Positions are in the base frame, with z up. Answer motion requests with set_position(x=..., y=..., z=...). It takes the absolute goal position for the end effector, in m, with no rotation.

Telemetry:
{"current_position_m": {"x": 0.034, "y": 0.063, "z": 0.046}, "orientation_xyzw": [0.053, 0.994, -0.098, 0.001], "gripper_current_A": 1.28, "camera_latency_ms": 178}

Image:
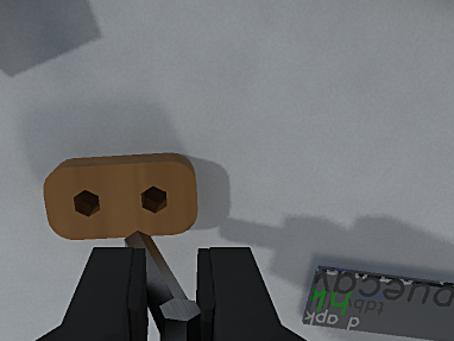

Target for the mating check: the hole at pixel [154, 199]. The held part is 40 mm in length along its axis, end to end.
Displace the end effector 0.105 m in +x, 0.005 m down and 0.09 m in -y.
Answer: set_position(x=0.139, y=-0.027, z=0.041)
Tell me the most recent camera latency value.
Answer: 178 ms
